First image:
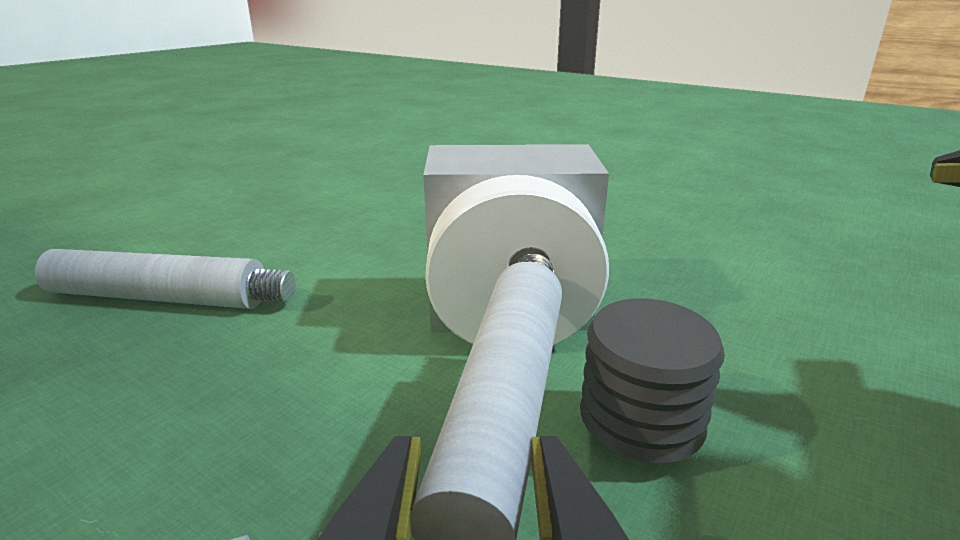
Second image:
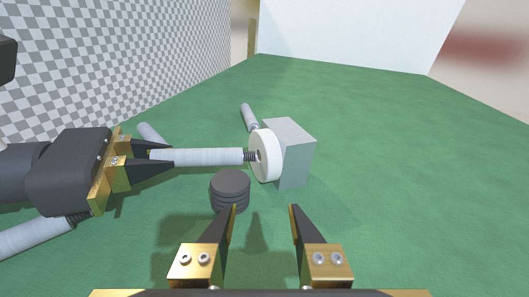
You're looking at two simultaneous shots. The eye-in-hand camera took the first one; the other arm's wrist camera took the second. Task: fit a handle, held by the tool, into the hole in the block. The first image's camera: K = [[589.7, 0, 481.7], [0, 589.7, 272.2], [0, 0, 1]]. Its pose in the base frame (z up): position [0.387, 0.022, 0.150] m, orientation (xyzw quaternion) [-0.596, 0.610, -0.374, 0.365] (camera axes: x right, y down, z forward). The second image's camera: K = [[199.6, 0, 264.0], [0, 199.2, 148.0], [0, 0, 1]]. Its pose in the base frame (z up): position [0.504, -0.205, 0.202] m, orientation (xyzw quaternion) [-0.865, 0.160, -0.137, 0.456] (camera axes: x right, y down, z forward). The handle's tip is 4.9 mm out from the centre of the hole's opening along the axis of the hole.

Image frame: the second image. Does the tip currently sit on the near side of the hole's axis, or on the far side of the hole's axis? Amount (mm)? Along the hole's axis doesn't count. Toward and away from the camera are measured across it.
near side, 2 mm
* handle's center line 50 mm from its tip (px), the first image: (516, 336)
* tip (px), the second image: (255, 156)
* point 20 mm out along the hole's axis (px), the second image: (244, 158)
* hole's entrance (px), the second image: (258, 155)
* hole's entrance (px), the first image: (530, 268)
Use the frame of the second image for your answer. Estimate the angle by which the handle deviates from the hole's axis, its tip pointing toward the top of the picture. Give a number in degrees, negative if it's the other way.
-9
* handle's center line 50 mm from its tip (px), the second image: (217, 157)
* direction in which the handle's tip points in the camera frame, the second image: [0.97, -0.01, 0.22]
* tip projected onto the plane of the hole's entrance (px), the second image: (258, 155)
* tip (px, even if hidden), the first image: (534, 271)
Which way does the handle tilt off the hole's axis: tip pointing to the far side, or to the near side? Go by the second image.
near side
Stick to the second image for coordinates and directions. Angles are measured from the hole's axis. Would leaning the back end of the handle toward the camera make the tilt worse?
No
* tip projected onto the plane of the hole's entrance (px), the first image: (533, 265)
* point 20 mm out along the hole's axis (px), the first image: (535, 292)
